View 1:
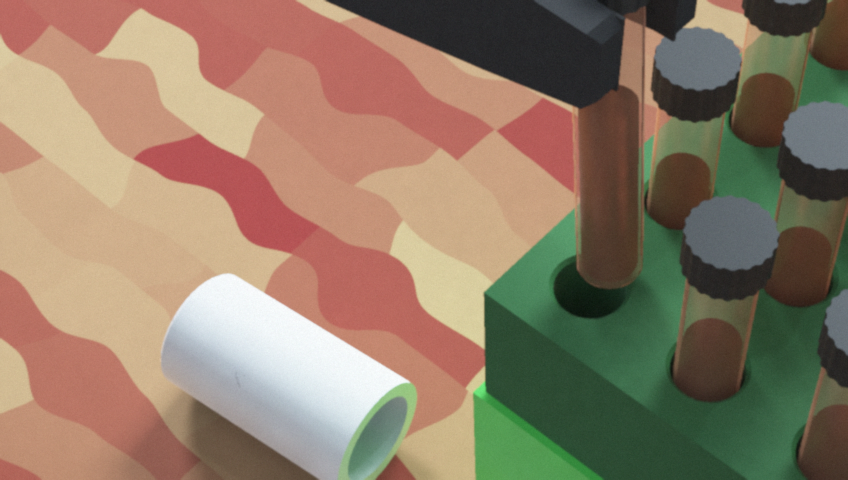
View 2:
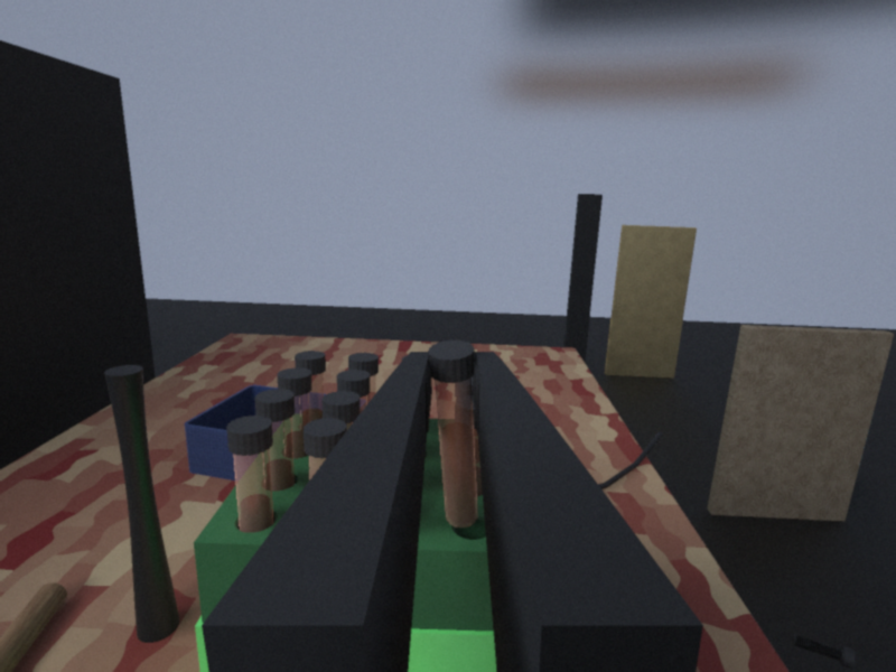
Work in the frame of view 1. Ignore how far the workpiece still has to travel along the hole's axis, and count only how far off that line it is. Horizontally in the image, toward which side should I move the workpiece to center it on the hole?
The left.

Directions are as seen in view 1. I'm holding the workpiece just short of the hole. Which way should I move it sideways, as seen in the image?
Left.

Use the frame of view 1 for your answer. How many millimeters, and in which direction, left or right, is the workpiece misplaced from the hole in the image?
3 mm, right

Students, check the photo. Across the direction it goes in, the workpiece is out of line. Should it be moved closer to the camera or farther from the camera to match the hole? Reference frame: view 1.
Closer

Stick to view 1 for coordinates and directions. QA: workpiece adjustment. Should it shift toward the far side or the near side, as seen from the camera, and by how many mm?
Near side, 2 mm

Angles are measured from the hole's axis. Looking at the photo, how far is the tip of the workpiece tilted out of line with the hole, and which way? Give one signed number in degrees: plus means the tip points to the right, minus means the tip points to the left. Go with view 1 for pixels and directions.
4°

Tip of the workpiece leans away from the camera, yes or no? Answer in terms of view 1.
No

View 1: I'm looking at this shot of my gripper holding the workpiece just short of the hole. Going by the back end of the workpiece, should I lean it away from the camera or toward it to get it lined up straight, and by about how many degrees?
Toward the camera, 9°
